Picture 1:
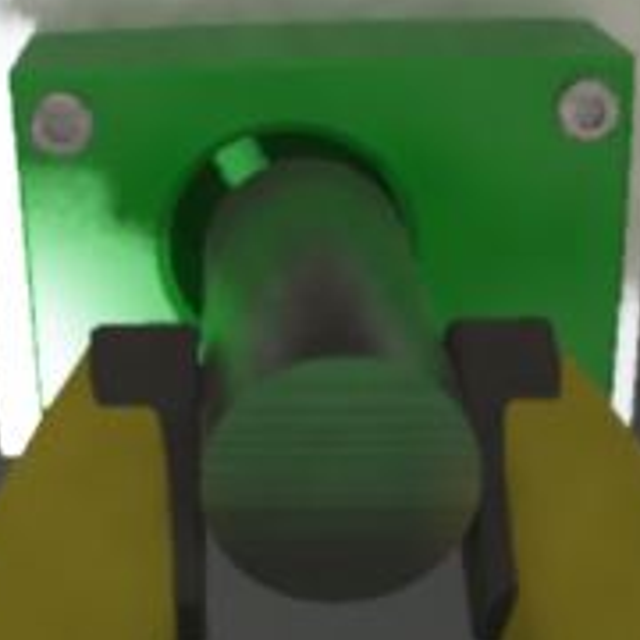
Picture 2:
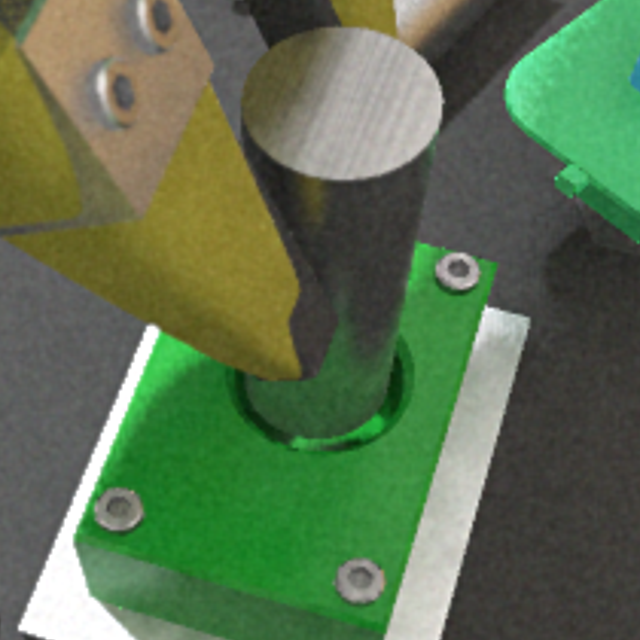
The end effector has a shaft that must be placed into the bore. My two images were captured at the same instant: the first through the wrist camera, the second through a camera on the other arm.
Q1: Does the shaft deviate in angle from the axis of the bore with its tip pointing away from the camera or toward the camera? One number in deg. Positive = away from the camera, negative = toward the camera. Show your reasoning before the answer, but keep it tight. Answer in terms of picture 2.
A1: Tip at (316, 377)
30 mm back along its center line: (329, 231)
If it were straight, that would be at (333, 232)
The difference has a component of 0.1 px away from the camera
At about 6.64 px/mm, that's 0.1 / 6.64 = 0.0 mm
Its tail end leans asin(0.0 / 30) = 0° that way
Final answer: 0
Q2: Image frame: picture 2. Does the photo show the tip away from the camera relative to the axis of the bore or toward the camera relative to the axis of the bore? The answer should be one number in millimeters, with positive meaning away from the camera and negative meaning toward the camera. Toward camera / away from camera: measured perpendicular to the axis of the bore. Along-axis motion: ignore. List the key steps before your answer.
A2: Picture 2: tip at (316, 377), bore at (319, 371)
Picture 1: tip at (305, 254), bore at (288, 250)
Let g be the gap along the axis, d the offset away from picture 2's camera, and s the offset to the right in picture 2
s ≈ -0.4 mm
In picture 2 it looks -0.8 mm out along the axis: 0.57 g + 0.82 d = -0.8
In picture 1 it looks 1.7 mm across the axis (right is positive): -1.0 d - 0.09 s = 1.7
Solving: g = 1.0 mm, d = -1.7 mm
Final answer: -1.7
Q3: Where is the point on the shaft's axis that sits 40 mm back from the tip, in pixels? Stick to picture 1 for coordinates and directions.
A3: (332, 429)
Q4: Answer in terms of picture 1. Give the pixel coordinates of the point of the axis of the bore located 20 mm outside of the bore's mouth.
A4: (297, 322)
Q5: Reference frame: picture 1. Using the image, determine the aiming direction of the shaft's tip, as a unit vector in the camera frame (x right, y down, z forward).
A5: [0.03, -0.46, 0.89]
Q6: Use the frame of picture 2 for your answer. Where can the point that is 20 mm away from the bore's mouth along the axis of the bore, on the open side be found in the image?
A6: (330, 281)
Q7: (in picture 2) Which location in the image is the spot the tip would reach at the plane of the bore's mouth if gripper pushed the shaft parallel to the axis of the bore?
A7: (315, 381)
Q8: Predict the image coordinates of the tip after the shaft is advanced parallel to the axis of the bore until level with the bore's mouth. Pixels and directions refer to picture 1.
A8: (304, 250)
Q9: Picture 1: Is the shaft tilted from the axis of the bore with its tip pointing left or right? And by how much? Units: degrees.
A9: 0°
